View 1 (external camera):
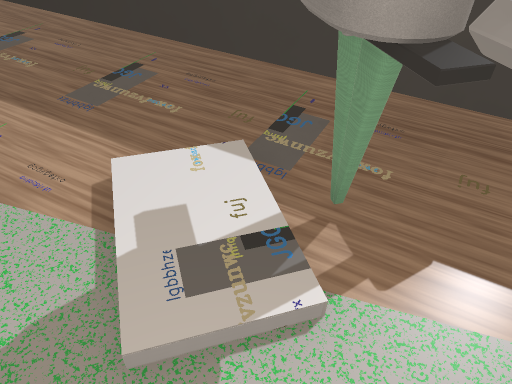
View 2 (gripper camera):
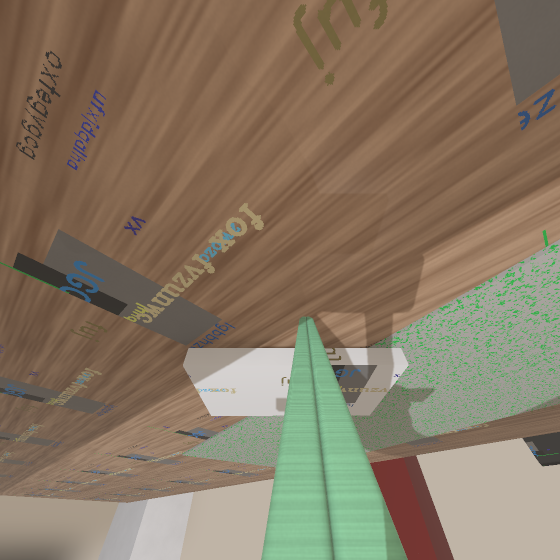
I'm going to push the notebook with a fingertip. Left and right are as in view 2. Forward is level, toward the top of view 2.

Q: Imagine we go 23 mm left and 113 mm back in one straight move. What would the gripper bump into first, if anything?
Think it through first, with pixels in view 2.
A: Path of the gripper's tip: (305, 319) to (269, 402)
Height above the table: 6 mm to 6 mm
After 36 mm, a finger hits the notebook at (288, 365).
Answer: The notebook
